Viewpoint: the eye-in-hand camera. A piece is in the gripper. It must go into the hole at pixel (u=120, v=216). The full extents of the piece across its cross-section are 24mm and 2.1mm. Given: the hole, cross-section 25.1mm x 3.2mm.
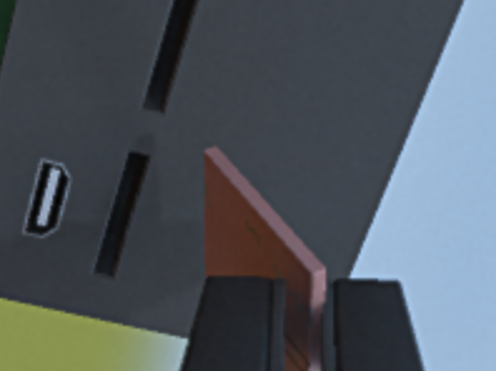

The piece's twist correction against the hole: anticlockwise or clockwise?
The twist correction is clockwise.

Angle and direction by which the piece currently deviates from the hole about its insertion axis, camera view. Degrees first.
17° counterclockwise

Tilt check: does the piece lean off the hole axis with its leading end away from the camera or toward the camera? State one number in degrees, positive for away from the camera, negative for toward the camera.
-2

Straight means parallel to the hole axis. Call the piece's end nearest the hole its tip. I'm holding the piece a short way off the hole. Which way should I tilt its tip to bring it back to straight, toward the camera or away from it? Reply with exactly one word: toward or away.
away

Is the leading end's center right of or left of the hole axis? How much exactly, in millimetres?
right, 14.2 mm

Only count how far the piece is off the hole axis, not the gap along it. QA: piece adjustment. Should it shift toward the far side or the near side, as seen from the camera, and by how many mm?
Far side, 10.3 mm

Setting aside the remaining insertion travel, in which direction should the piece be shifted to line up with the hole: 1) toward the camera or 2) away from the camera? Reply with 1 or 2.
2

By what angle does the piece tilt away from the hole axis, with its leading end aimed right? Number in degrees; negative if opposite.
-27
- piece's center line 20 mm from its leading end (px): (273, 288)
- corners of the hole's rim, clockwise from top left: (128, 152), (148, 156), (111, 277), (93, 273)
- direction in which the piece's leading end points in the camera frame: [-0.44, -0.49, 0.76]
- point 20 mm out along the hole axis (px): (113, 291)

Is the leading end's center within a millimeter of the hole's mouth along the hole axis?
no
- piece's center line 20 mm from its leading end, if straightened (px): (211, 292)
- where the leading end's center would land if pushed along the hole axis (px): (209, 167)
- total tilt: 27°
